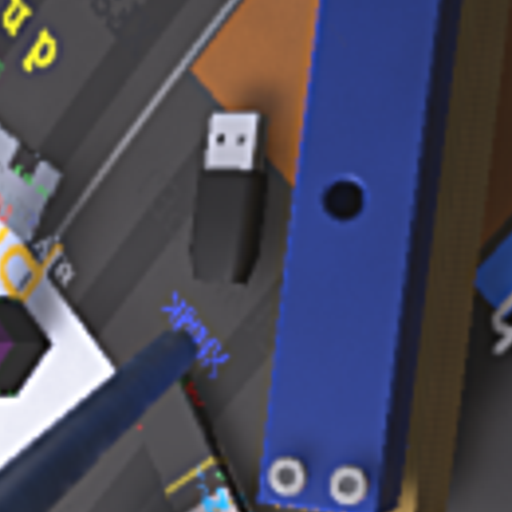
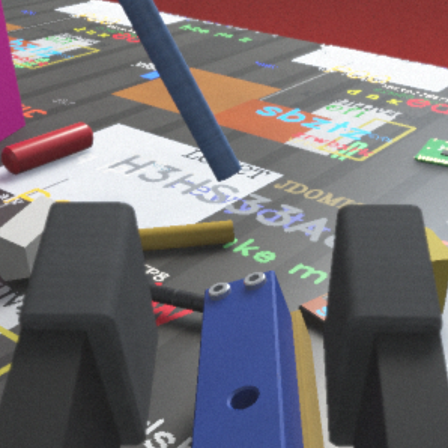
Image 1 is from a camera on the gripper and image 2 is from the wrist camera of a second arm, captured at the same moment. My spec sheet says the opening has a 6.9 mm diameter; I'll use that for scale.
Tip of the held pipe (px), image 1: (176, 349)
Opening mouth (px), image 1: (344, 198)
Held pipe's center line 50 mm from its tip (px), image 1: (81, 436)
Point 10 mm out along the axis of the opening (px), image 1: (330, 191)
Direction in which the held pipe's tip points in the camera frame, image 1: [0.05, -0.31, 0.95]
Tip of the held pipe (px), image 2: (229, 174)
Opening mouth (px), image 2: (243, 397)
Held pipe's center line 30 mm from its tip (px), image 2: (161, 49)
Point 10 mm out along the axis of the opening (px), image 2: (228, 365)
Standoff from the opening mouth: 42.1 mm
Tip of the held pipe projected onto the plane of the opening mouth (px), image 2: (284, 317)
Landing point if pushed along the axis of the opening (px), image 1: (261, 349)

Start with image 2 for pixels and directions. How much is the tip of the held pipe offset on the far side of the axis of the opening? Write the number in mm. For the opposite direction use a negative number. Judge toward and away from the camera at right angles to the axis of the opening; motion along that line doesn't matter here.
24.2

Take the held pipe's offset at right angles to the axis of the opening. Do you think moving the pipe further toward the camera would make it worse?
No

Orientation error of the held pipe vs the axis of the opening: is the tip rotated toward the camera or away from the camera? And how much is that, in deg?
Toward, 11.6°

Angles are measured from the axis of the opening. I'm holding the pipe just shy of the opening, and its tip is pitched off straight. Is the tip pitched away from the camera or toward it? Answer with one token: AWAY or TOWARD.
TOWARD

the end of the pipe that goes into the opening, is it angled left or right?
right

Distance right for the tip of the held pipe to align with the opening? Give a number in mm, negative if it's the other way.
-17.0

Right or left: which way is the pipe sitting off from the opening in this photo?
right

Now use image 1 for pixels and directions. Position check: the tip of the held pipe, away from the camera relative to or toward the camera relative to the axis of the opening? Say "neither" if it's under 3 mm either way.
Away
